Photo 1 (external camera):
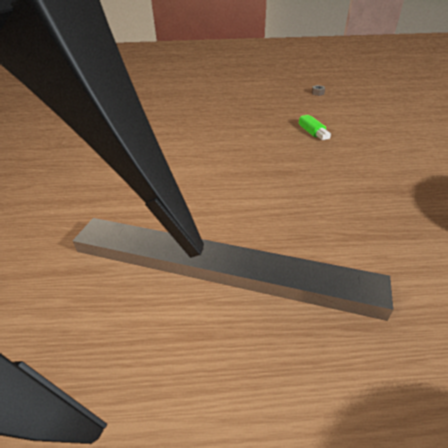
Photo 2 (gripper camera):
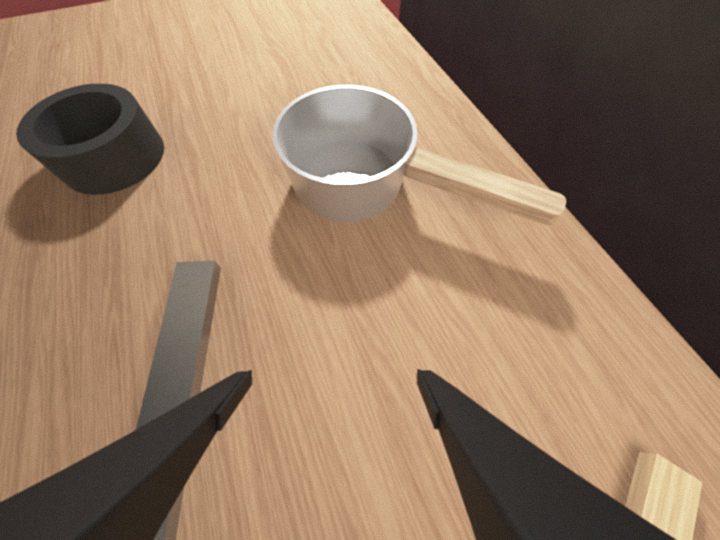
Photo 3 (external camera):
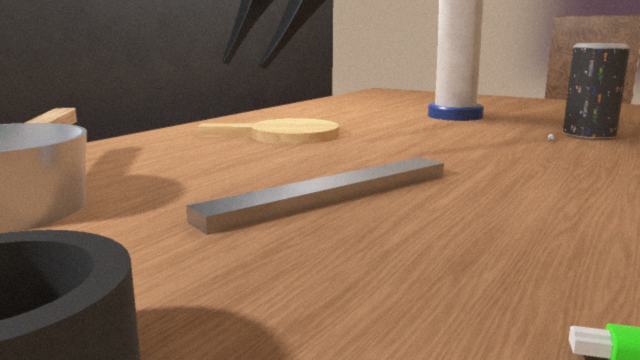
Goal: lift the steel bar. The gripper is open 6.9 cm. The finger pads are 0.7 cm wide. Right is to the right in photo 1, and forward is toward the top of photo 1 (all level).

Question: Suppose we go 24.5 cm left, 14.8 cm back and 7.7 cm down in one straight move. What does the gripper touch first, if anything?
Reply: Nothing
